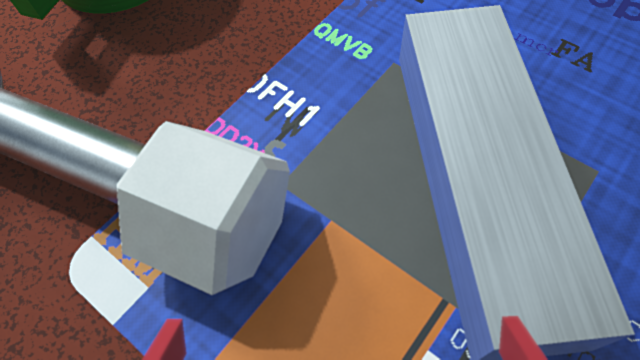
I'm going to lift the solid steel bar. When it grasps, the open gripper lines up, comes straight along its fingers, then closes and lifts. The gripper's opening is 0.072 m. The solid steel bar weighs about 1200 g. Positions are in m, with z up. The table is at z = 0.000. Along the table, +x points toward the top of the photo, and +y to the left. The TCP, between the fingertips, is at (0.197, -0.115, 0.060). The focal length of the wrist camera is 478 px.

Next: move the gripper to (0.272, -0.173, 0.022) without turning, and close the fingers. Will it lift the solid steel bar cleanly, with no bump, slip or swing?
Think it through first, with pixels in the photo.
Open fingertips: (397, 149) and (594, 145)
Their height above the table: 0.022 m
Way in: clear.
The fingers overlap it by 0.013 m from their tips.
Width at the pads: 0.042 m
Once gripped, the pads press on it about 5° from head-on.
Weight: about 1200 g
Center of mass: (487, 162)
The pads can hold that.
Answer: Yes.

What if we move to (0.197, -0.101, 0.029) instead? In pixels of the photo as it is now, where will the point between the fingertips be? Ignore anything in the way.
(291, 358)

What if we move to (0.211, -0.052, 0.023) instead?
(138, 316)
